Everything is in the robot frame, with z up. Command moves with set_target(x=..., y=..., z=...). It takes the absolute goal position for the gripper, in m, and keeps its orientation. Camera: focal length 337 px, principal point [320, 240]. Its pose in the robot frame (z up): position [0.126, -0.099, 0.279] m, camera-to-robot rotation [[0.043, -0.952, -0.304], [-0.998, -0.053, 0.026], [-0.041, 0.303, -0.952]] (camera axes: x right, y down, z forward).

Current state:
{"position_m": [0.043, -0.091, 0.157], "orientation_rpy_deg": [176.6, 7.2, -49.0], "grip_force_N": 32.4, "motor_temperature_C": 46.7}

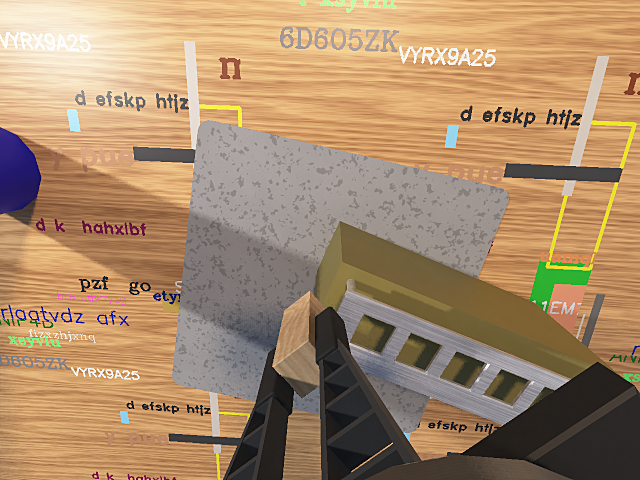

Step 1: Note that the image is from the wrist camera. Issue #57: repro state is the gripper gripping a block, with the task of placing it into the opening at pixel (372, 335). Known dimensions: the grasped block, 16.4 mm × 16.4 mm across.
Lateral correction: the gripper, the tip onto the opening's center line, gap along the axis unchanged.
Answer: set_target(x=0.027, y=-0.126, z=0.157)
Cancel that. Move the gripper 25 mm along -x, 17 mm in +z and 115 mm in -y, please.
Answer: set_target(x=0.018, y=-0.206, z=0.174)
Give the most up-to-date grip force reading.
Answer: 32.4 N
